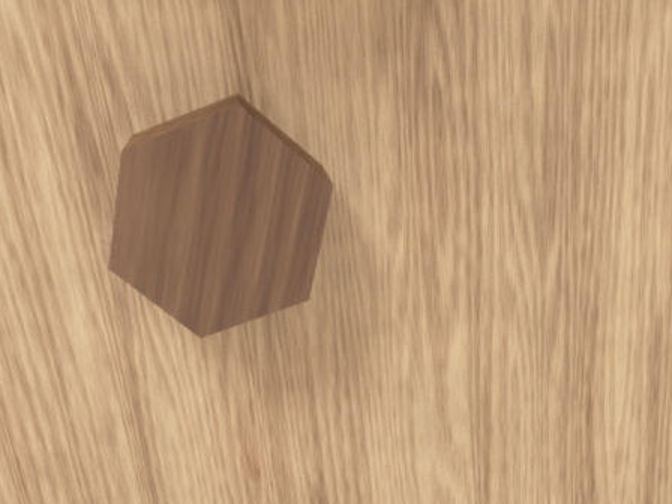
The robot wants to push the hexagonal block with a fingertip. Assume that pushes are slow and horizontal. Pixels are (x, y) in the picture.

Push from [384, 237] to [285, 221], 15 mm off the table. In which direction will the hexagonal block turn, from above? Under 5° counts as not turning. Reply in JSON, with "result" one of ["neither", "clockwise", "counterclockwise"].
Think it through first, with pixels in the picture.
In the picture, it goes mostly left.
The center of mass is at [219, 215].
The push's line passes through the center of mass.
Pushing left, through the center of mass, slides it with almost no turn.
Answer: {"result": "neither"}
